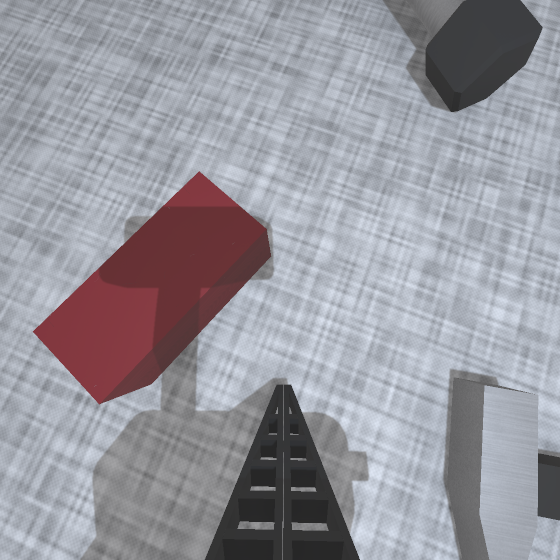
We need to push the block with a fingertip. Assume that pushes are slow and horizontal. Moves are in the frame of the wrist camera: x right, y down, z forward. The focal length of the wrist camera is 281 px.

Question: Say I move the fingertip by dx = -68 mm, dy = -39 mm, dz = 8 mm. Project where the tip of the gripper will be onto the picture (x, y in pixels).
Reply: (169, 319)

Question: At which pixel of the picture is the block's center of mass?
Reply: (173, 287)

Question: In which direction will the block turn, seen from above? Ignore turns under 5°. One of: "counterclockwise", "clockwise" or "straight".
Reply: clockwise

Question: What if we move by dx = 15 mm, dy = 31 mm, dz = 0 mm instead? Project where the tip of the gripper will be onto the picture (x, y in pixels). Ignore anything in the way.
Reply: (310, 444)

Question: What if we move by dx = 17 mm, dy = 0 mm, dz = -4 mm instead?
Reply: (314, 392)

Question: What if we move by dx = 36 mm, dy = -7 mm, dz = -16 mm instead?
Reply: (354, 389)

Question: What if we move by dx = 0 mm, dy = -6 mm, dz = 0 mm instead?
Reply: (283, 378)
